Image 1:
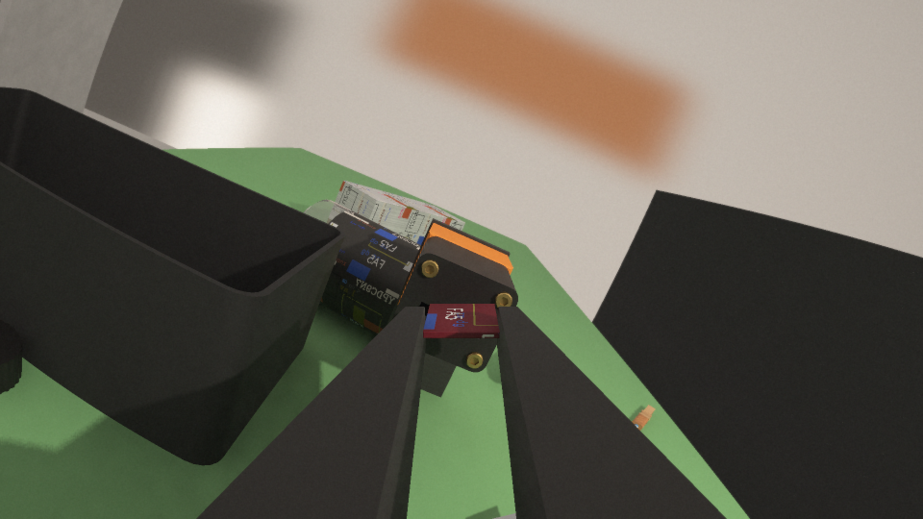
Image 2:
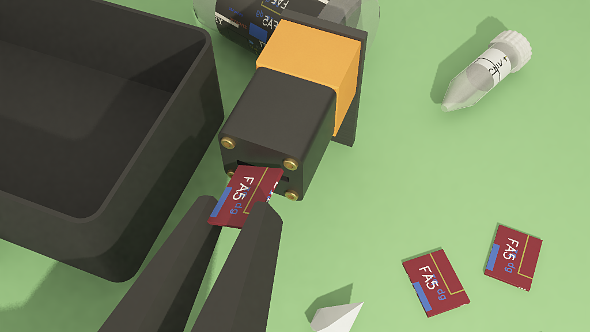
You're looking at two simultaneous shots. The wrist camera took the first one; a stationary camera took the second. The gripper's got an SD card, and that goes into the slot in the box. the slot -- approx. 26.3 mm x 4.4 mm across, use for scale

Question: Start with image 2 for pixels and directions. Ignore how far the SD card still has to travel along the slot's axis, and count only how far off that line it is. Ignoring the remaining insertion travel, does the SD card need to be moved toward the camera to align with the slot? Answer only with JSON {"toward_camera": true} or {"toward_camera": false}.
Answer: {"toward_camera": false}
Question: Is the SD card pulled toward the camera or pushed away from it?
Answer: pulled
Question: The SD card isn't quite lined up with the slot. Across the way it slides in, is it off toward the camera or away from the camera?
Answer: toward
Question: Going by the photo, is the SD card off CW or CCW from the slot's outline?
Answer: It's off 24.0° CCW.
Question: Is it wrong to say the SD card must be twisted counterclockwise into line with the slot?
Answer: Yes
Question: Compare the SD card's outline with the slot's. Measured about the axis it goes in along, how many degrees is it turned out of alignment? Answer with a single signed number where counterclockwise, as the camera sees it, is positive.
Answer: +24.0 degrees
